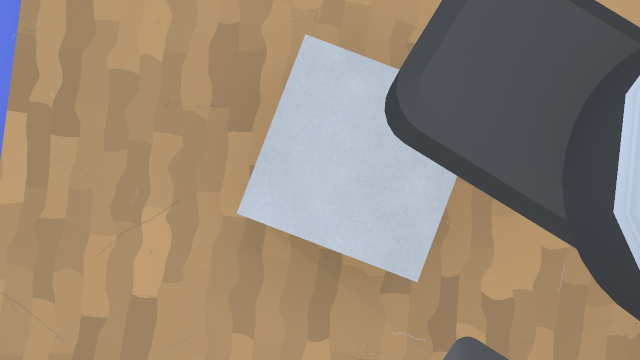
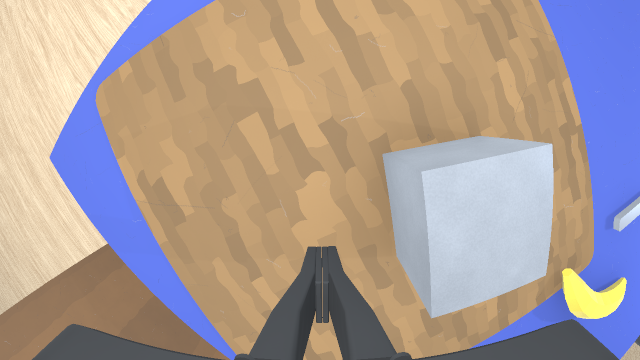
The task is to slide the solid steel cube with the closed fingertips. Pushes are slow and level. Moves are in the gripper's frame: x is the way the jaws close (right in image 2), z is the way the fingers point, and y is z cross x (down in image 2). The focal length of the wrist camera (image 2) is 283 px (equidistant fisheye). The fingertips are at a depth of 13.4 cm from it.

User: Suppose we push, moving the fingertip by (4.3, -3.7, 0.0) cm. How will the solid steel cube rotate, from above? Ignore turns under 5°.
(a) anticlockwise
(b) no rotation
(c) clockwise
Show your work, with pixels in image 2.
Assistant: The push goes from (322, 264) to (413, 190).
In image 2, it goes mostly right.
The center of mass is at (464, 211). Projected to the push's height, it's at (456, 206).
The push's line passes above the center of mass.
Pushing right, above the center of mass, turns it clockwise.
Answer: c

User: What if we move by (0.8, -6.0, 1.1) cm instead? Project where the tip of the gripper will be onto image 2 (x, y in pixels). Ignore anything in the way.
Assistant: (337, 139)

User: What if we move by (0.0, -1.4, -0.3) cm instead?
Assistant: (321, 240)
